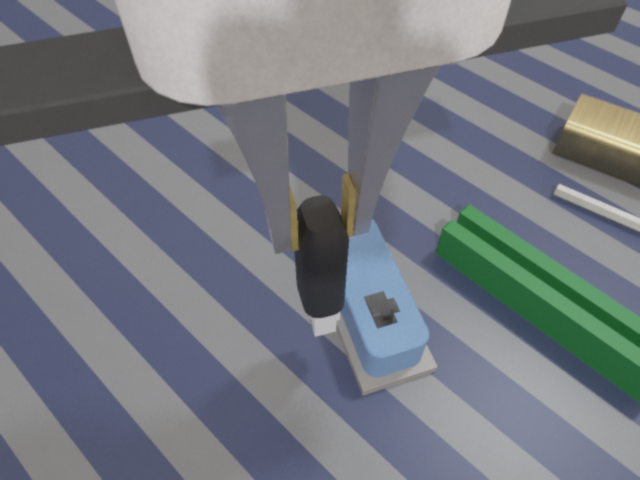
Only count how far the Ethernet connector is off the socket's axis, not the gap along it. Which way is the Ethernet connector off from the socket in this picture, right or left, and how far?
Left, 18.5 mm
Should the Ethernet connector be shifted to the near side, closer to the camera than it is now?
No
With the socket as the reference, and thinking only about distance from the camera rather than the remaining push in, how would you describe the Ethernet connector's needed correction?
Further from the camera
